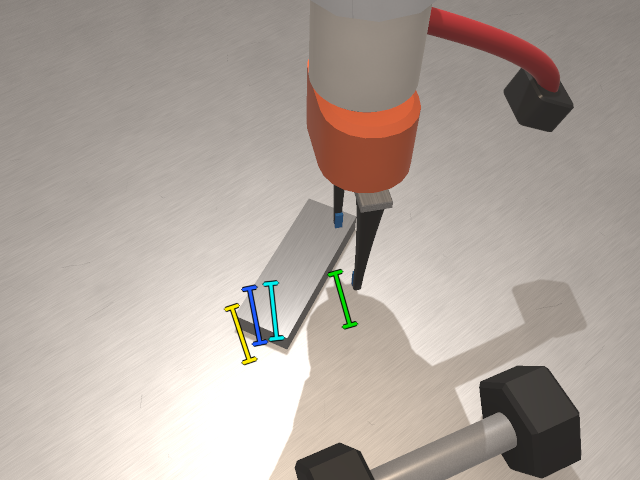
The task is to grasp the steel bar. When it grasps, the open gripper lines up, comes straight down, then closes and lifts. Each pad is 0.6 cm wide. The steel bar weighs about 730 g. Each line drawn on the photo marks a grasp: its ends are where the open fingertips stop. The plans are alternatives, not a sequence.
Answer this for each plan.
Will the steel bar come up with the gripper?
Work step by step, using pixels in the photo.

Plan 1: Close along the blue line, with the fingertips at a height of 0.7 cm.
Open fingertips: (249, 288) and (259, 342)
Way in: clear.
The fingers overlap it by 1.0 cm from their tips.
They meet a corner or a slope.
That's too steep for friction to hold.
Answer: No.

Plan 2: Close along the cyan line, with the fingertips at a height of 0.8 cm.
Open fingertips: (270, 283) and (276, 338)
Way in: a finger hits the steel bar at (274, 332).
Answer: No.
